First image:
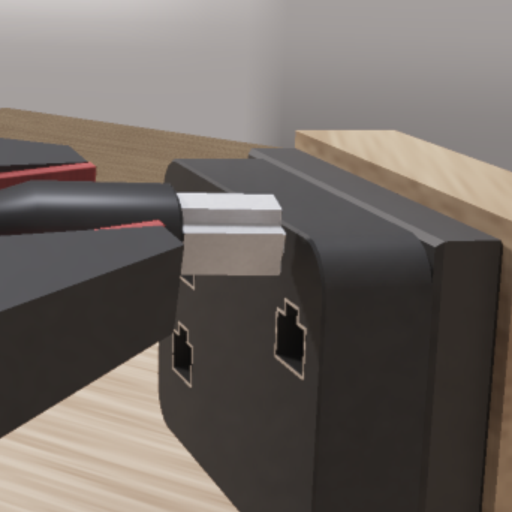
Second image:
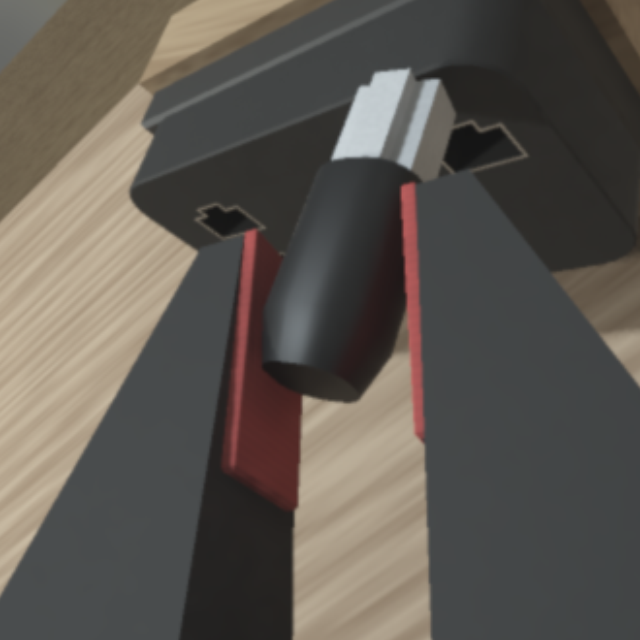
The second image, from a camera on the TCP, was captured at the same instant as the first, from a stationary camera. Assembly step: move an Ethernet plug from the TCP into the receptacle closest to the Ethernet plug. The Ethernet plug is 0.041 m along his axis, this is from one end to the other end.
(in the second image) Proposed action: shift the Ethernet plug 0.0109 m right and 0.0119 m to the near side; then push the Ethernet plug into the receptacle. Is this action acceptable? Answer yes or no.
No. That move goes the wrong way. Tilt the Ethernet plug's rear end 3° right, pivoting on its leading end. Twist it 15° counterclockwise, as seen from its rear end. Shift the Ethernet plug 0.0109 m right and 0.0119 m to the far side. Then push it straight in.

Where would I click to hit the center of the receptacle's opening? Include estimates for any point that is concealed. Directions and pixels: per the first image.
[290, 342]

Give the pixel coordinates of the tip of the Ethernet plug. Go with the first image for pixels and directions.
[273, 236]

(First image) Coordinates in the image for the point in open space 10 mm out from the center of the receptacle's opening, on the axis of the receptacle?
[225, 346]

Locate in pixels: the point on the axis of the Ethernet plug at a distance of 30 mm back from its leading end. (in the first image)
[67, 234]

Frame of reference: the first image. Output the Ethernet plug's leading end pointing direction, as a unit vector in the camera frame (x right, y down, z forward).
[0.96, 0.00, 0.27]

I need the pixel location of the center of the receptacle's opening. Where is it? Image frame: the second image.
[476, 151]

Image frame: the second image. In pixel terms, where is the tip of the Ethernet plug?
[408, 99]

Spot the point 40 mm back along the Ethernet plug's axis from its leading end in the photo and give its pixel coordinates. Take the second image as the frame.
[313, 373]

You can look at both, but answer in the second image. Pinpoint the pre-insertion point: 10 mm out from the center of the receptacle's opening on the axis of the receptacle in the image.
[465, 206]

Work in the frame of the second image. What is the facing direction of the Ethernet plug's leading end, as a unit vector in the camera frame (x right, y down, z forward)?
[0.29, -0.84, 0.45]

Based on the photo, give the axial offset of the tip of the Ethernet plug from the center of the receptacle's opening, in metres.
0.0033 m

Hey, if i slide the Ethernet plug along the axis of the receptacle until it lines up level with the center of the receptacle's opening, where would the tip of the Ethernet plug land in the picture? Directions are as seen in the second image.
[412, 80]

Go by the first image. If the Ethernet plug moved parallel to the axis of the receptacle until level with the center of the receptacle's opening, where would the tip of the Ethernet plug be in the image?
[295, 236]

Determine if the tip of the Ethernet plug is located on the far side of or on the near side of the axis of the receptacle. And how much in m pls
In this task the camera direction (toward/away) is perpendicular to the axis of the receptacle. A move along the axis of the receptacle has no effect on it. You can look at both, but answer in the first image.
near side, 0.0038 m

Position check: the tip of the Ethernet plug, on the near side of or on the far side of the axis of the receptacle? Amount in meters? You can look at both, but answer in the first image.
near side, 0.0038 m

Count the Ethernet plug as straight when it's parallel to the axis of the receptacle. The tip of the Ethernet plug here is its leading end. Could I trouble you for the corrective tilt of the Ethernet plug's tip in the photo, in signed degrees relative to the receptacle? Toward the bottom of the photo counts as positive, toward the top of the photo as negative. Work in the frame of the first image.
-2°

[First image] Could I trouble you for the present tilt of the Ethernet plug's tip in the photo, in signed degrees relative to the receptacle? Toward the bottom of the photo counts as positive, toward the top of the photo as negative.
+2°
